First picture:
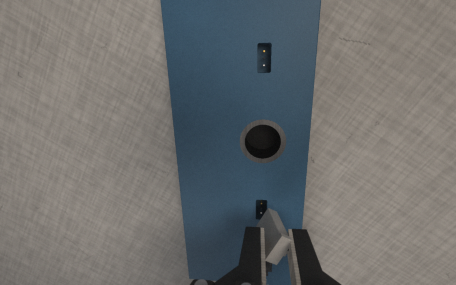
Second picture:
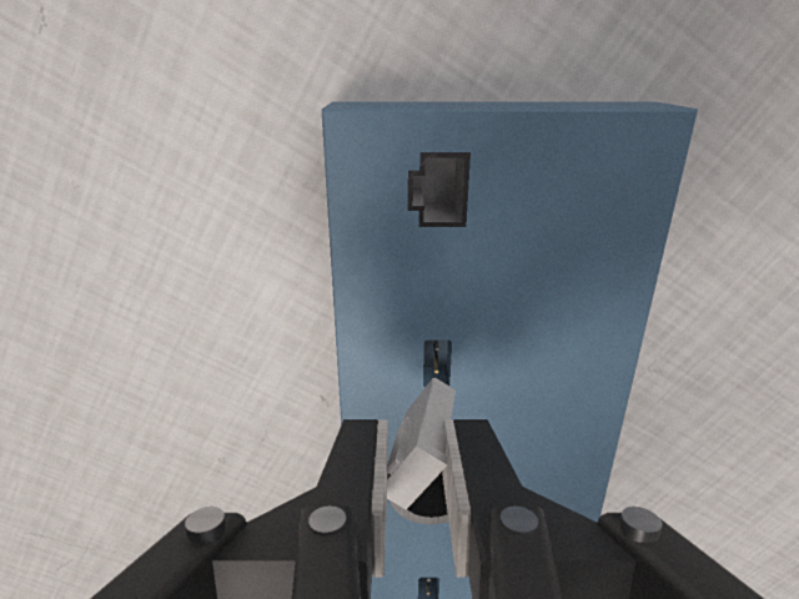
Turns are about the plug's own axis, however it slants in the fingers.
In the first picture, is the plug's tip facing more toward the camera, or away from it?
away

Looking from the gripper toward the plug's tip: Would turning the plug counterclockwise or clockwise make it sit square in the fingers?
counterclockwise
